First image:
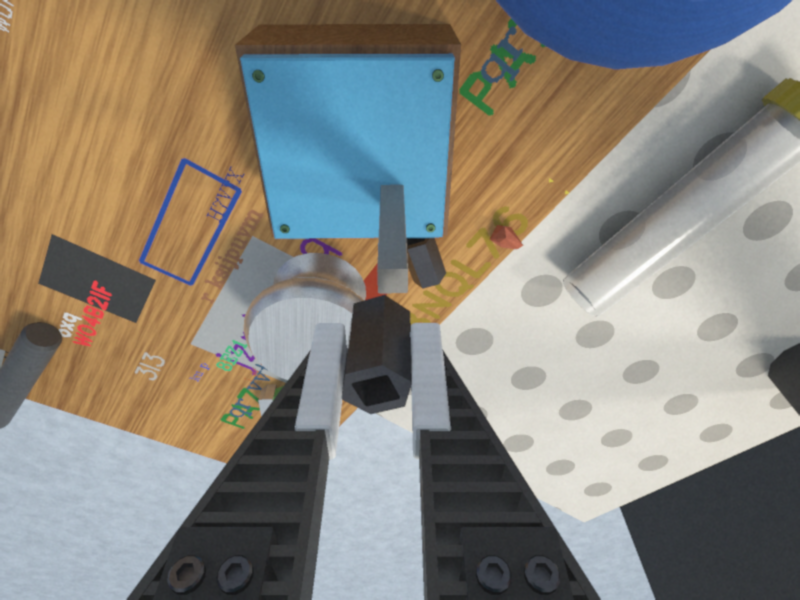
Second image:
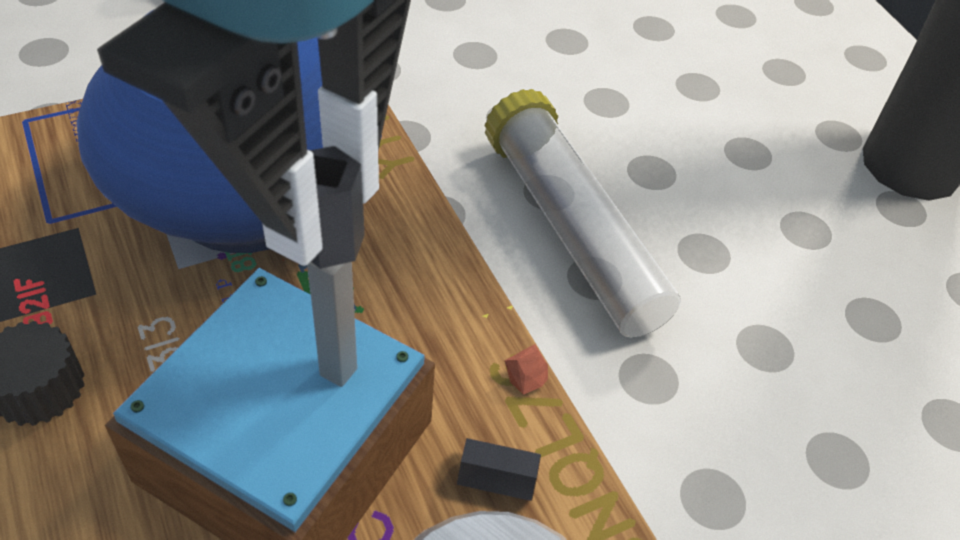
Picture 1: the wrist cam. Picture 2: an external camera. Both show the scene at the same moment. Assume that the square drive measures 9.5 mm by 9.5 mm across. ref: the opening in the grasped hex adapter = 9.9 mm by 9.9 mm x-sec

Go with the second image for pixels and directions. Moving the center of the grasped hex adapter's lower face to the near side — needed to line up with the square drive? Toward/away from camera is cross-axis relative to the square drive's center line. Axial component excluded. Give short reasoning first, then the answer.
The second image: leading end at (330, 243), square drive at (329, 258)
The first image: leading end at (379, 318), square drive at (392, 281)
Let g be the gap along the axis, d the offset away from the second image's camera, and s the offset to the right in the second image
s ≈ 0.7 mm
In the second image it looks 4.1 mm out along the axis: 0.66 g + 0.76 d = 4.1
In the first image it looks 11.1 mm out along the axis: 0.6 g - 0.51 d + 0.62 s = 11.1
Solving: g = 12.9 mm, d = -5.8 mm
=> No
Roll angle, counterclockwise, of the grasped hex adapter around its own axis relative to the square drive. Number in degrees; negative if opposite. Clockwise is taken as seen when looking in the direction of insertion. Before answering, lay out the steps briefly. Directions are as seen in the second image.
Across its leading end, its midline runs from (300, 237) to (360, 248)
Matched to the square drive, that would run from (305, 230) to (355, 255)
So it's rolled about 20° counterclockwise
=> 20
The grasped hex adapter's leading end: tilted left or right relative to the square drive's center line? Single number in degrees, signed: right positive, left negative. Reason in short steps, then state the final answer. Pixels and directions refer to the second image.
Leading end at (330, 243)
20 mm back along its center line: (325, 192)
If it were straight, that would be at (326, 191)
The difference has a component of 0.5 px left
At about 3.94 px/mm, that's 0.5 / 3.94 = 0.1 mm
Its tail end leans asin(0.1 / 20) = 0° that way
=> 0
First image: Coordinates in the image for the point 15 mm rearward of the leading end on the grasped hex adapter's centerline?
(377, 355)
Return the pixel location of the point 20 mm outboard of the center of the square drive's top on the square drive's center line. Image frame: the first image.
(393, 324)
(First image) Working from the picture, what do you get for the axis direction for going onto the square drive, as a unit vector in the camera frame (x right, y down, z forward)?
[-0.01, -0.63, 0.78]
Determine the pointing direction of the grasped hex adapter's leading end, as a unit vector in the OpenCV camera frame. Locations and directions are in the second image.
[-0.07, 0.63, 0.77]
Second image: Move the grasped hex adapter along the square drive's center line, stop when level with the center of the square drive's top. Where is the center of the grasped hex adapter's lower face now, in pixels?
(332, 273)
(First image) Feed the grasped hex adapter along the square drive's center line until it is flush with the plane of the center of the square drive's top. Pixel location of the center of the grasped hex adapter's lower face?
(380, 291)
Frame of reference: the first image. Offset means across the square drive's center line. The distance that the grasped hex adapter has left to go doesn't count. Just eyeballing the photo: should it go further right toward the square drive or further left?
It should go further right.
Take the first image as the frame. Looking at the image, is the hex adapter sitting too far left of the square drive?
Yes
